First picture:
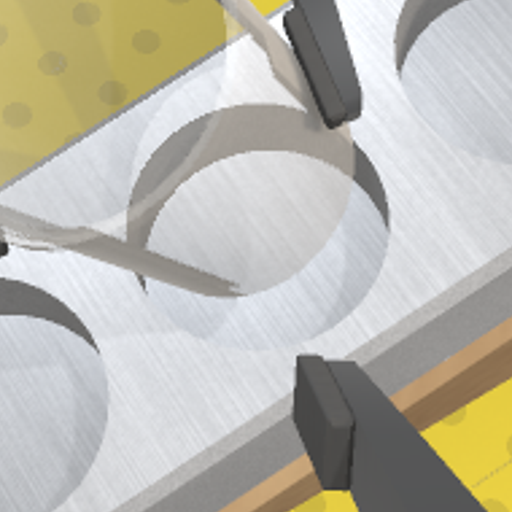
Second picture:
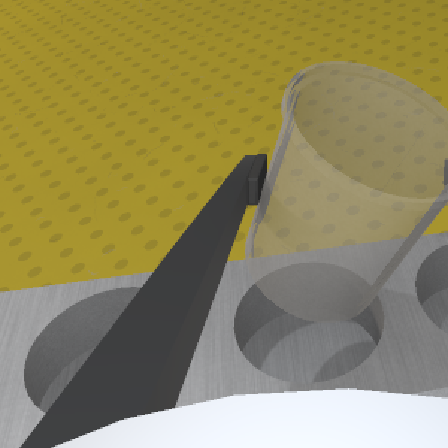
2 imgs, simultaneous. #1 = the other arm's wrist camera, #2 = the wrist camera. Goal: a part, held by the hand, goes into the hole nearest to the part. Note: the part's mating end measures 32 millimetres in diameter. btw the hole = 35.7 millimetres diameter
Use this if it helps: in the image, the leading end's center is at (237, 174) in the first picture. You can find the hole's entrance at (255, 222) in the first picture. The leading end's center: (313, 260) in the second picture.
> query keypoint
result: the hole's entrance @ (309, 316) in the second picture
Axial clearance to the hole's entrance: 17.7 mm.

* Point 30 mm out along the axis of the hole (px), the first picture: (231, 133)
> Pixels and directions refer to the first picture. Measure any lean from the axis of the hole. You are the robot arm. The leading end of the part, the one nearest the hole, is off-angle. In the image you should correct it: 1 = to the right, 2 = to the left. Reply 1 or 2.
2
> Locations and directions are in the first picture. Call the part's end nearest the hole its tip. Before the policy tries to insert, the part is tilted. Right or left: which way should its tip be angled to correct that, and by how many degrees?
Left, 20 degrees
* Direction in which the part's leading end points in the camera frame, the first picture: [0.55, 0.38, 0.75]
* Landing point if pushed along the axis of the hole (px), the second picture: (312, 316)
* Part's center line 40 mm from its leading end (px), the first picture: (76, 68)
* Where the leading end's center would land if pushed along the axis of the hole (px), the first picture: (250, 224)
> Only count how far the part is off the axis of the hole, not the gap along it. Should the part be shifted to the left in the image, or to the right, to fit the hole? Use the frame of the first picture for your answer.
It should be shifted to the right.
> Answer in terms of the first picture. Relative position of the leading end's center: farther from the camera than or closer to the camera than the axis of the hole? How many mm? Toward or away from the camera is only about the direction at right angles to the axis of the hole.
Closer, 0.1 mm
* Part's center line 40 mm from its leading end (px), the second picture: (379, 130)
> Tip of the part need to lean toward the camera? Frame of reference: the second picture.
Yes
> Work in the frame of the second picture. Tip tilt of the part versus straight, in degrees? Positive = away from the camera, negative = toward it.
+6°
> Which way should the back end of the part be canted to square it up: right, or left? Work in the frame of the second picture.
It should be canted left.
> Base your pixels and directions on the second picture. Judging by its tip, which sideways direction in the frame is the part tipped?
Left
